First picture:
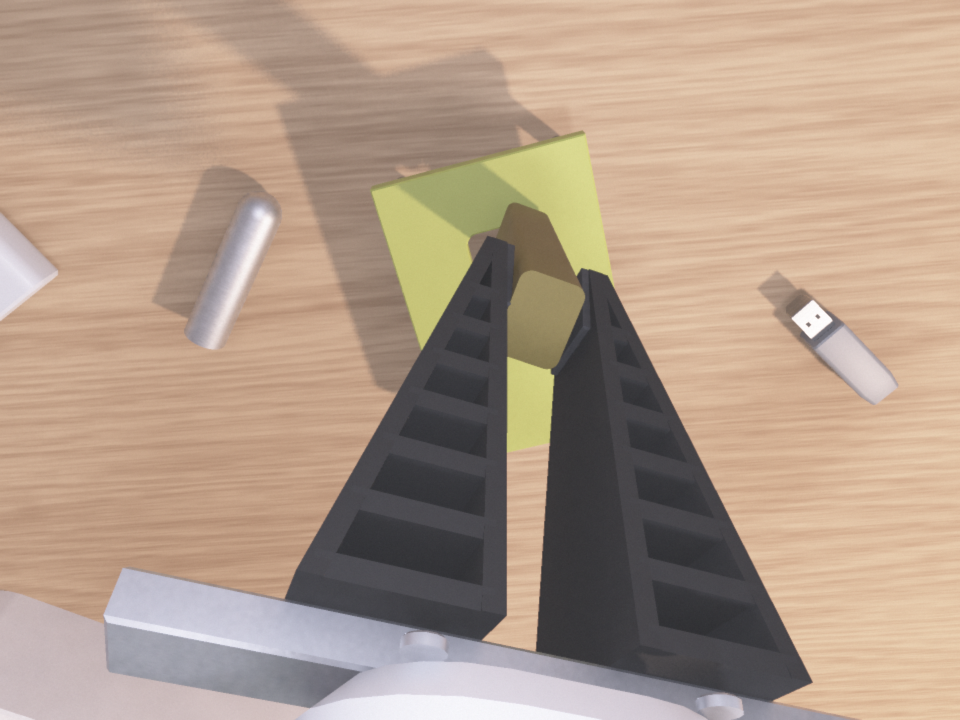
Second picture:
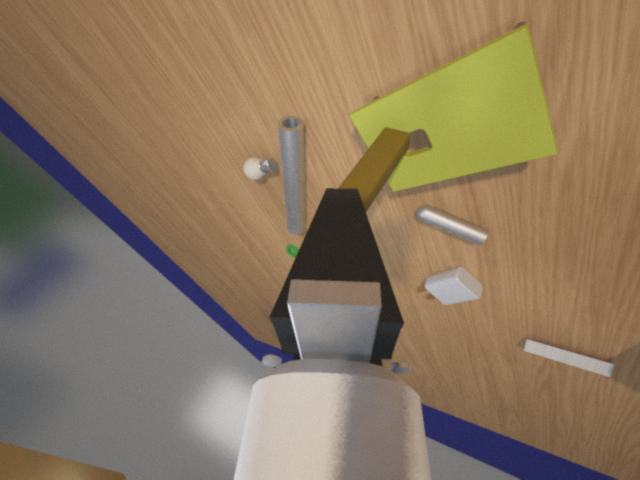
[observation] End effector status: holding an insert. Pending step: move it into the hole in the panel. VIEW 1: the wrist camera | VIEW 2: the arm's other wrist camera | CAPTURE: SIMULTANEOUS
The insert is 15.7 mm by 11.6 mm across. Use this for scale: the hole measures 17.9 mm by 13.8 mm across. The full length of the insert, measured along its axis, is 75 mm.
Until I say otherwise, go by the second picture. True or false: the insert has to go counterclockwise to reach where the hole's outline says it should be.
True.

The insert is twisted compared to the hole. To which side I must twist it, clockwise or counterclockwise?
Counterclockwise

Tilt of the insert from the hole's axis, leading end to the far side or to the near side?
Near side

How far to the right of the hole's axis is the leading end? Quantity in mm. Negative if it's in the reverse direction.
-10

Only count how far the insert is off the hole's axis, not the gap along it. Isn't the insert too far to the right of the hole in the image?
No

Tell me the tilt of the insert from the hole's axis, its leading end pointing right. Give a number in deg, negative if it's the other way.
3

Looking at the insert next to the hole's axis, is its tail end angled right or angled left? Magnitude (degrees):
Left, 3°
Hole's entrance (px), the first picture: (498, 262)
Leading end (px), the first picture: (520, 235)
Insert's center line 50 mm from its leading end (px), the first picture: (530, 283)
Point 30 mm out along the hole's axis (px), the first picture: (503, 301)
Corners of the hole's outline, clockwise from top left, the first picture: (464, 237), (515, 224), (530, 286), (481, 298)
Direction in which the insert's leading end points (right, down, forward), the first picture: [0.01, -0.35, 0.94]
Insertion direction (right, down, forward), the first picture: [-0.02, -0.42, 0.91]
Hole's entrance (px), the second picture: (413, 144)
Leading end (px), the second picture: (396, 138)
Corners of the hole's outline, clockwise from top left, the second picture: (393, 138), (423, 127), (433, 149), (404, 158)
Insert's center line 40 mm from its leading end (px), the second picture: (363, 184)
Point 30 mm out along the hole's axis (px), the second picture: (395, 176)
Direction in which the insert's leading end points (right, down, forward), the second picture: [0.52, -0.72, 0.46]
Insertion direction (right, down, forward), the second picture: [0.47, -0.71, 0.53]
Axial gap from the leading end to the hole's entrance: 2 mm
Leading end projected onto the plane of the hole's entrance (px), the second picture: (397, 136)
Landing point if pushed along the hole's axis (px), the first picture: (519, 233)

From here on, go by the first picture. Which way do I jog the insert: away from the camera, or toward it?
away

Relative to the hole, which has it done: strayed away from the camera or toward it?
toward
